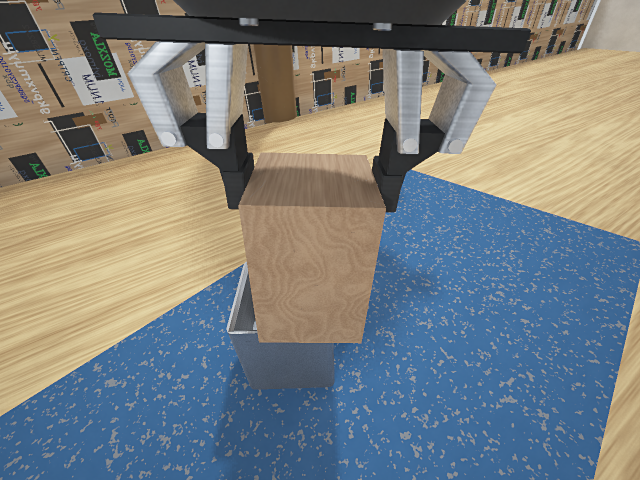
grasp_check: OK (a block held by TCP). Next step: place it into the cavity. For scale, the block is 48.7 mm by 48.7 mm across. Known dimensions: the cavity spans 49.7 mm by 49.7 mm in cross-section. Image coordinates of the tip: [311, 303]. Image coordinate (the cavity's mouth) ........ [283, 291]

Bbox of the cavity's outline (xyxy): [232, 260, 326, 328]
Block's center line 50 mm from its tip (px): [312, 227]
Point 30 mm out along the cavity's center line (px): [276, 253]
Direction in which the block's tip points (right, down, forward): [-0.03, 0.81, 0.59]
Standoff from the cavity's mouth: 0.58 cm
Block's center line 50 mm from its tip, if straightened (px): [303, 230]
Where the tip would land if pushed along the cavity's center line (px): [311, 310]
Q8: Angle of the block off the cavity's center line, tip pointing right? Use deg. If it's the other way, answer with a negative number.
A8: -5
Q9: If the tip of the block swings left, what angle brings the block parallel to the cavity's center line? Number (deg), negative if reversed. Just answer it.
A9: -5
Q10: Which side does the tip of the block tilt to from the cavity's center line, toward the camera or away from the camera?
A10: Toward
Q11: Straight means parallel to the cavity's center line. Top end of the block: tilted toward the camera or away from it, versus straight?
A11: Away
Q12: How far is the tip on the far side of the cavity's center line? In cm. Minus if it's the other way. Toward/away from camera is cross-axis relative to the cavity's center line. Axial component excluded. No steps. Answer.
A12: -1.78
